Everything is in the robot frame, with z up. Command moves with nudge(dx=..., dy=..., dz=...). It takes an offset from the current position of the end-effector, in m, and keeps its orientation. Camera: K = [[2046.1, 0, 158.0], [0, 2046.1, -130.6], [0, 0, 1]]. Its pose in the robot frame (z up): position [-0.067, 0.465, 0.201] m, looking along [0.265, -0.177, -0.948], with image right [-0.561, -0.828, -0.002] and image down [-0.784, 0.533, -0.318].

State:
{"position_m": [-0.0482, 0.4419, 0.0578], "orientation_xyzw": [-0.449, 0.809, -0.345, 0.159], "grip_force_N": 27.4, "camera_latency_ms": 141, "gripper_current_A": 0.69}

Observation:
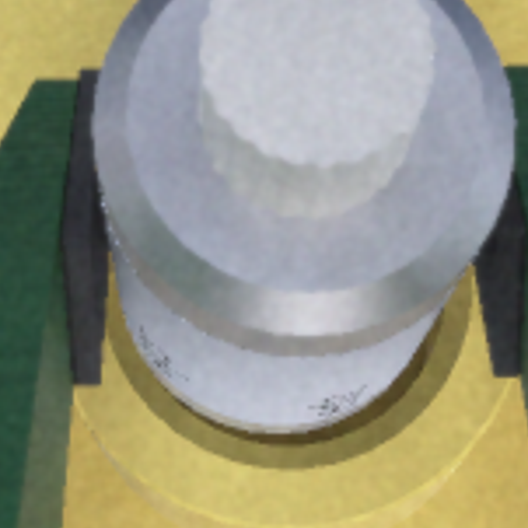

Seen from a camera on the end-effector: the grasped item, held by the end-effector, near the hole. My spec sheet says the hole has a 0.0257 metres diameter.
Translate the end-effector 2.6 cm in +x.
nudge(dx=0.0260, dy=0.0000, dz=0.0000)
